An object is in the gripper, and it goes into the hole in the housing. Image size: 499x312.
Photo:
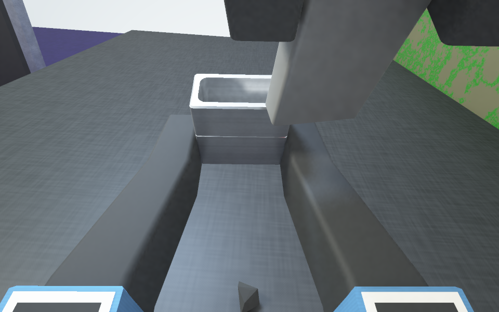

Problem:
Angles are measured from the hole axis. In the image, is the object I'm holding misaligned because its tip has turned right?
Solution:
No

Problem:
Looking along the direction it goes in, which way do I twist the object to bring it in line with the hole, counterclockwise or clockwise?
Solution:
Twist it 11.9° clockwise.

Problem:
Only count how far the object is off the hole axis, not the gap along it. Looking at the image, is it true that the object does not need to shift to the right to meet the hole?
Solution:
Yes

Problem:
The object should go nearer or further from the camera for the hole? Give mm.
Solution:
Further, 7 mm.

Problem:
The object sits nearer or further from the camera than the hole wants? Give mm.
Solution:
Nearer, 7 mm.
